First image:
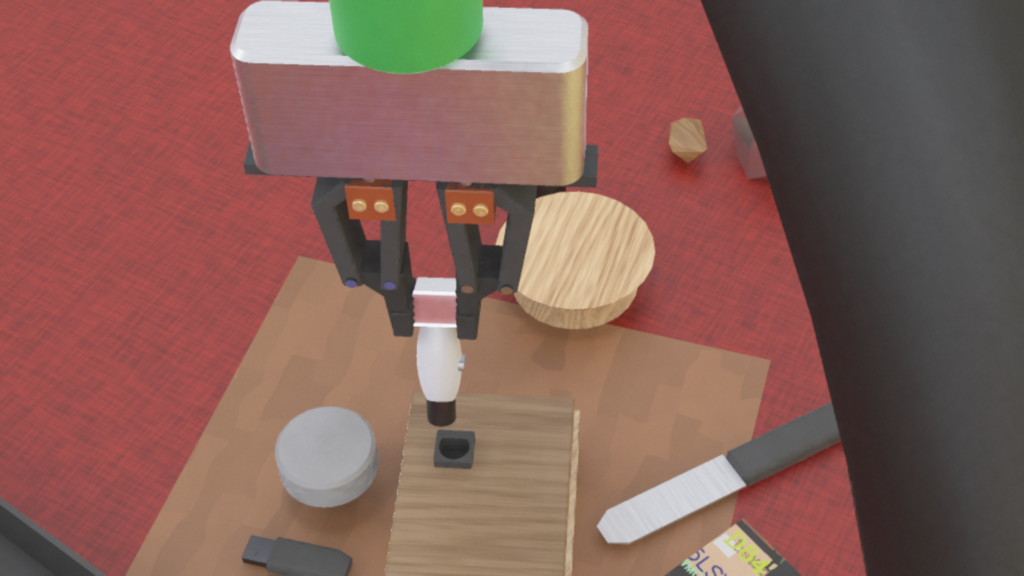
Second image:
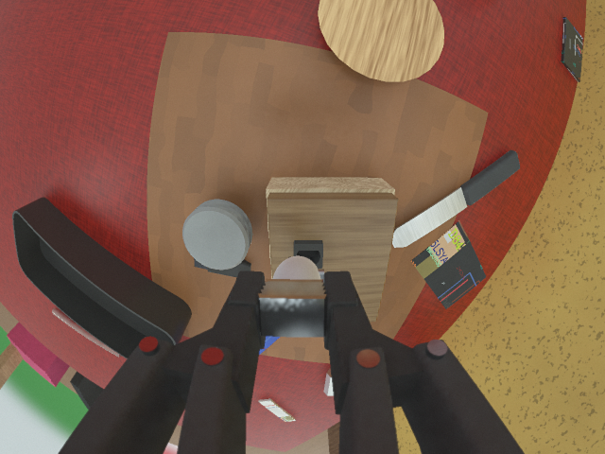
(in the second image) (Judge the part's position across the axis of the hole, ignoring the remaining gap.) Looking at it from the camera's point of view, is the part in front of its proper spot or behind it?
front
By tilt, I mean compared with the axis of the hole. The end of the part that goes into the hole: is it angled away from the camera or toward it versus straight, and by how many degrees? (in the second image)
Away from the camera, 20°
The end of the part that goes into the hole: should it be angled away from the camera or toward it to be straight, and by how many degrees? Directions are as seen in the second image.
Toward the camera, 20°
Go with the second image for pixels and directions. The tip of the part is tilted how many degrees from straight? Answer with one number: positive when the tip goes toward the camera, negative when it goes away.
-20°
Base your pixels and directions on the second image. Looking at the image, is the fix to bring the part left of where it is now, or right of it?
The fix is to bring it right.
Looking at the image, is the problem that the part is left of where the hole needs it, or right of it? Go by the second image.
It's left of it.
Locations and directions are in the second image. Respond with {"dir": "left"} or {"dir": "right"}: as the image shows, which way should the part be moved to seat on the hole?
{"dir": "right"}
